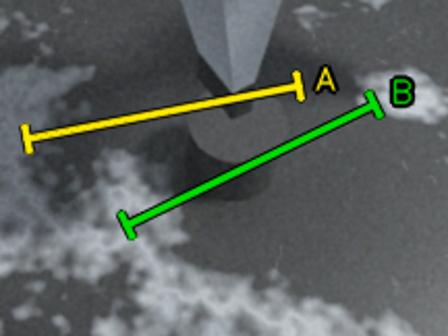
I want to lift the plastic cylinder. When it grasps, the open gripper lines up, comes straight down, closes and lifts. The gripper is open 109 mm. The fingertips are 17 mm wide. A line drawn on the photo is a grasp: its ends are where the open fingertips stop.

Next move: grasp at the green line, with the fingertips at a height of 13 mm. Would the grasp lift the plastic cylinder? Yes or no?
Yes
